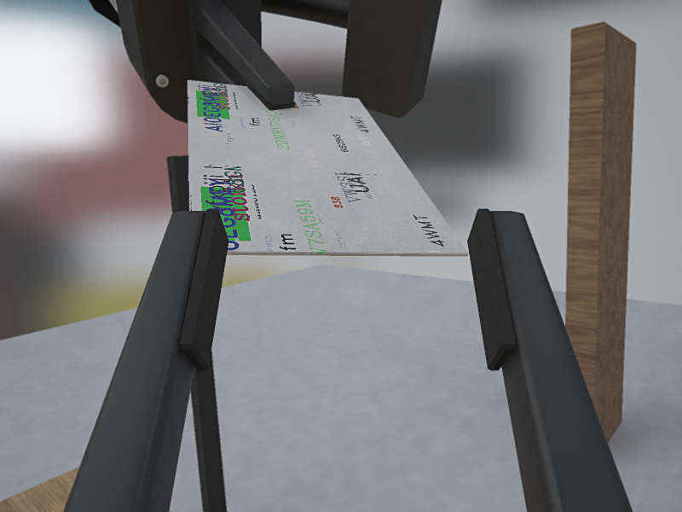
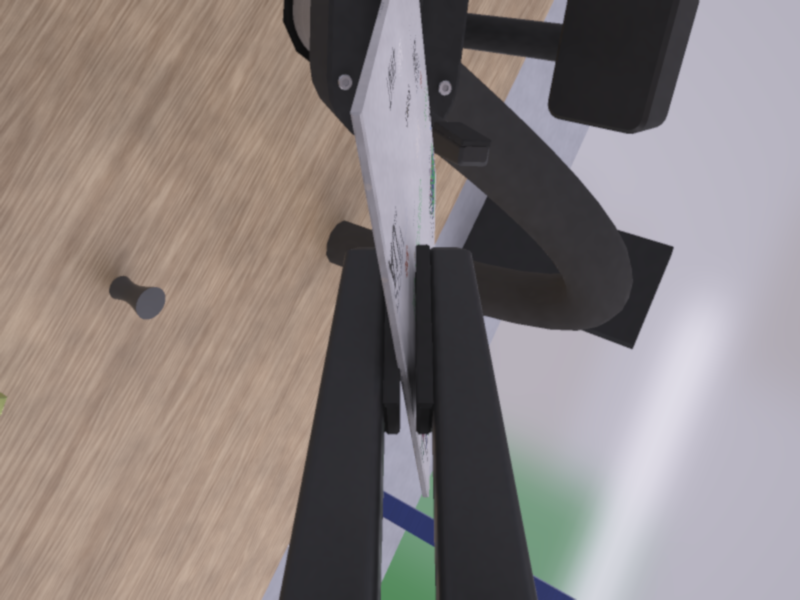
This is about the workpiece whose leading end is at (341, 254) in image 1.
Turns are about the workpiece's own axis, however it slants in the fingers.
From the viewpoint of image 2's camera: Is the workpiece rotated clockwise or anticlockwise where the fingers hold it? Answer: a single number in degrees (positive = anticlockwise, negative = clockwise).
+7

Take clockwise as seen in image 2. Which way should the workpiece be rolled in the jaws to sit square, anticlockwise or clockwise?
clockwise

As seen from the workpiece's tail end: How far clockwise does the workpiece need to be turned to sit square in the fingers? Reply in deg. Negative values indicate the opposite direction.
+7
